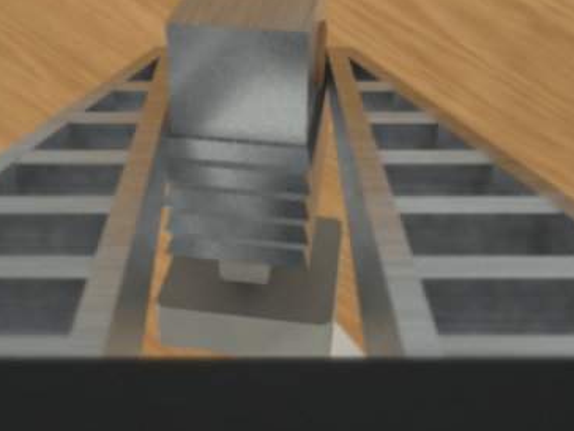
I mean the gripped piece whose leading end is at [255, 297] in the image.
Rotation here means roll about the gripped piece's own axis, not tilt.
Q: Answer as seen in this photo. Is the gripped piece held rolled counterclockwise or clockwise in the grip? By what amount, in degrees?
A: 9° clockwise
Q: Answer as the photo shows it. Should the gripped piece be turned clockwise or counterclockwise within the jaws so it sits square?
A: counterclockwise
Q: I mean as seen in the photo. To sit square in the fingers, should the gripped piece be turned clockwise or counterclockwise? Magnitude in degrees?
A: 9° counterclockwise
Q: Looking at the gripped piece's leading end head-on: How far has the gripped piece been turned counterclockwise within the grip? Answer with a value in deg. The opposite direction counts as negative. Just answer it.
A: 9
